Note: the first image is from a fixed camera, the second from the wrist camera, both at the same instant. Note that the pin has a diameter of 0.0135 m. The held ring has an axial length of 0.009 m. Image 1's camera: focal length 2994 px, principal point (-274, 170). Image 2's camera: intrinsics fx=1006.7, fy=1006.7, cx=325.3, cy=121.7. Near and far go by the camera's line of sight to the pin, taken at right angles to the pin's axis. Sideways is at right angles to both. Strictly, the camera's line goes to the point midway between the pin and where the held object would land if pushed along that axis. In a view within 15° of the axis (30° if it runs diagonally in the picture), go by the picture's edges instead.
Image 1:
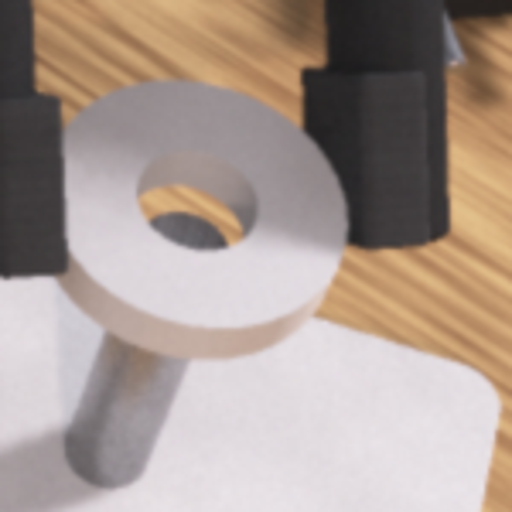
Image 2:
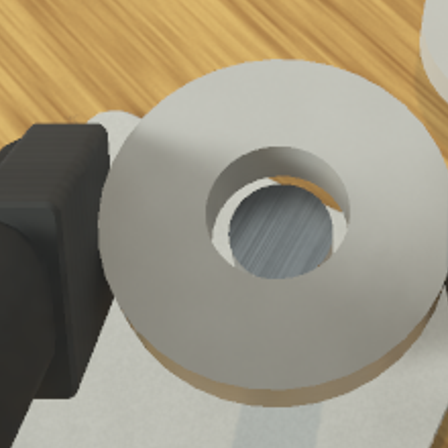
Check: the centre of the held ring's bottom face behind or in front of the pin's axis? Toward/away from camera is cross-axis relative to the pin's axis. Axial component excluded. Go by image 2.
in front
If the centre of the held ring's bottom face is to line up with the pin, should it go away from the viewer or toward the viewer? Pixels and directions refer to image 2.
away
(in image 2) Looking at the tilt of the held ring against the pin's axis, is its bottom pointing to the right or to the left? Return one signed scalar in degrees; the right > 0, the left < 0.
-0.1
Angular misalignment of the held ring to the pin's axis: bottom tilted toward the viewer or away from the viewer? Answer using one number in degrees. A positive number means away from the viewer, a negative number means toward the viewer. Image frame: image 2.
-0.4
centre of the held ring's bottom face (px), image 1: (184, 235)
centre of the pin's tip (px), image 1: (184, 249)
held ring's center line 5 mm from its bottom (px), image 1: (191, 214)
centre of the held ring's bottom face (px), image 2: (280, 237)
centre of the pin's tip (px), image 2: (280, 231)
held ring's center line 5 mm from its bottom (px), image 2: (278, 222)
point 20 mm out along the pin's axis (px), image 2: (273, 162)
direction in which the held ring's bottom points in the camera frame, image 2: [0.00, 0.48, 0.88]
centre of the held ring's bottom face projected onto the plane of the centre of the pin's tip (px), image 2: (281, 242)
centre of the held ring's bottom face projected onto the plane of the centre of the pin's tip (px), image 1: (181, 241)
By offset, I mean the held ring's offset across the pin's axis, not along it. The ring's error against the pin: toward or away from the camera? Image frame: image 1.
Away
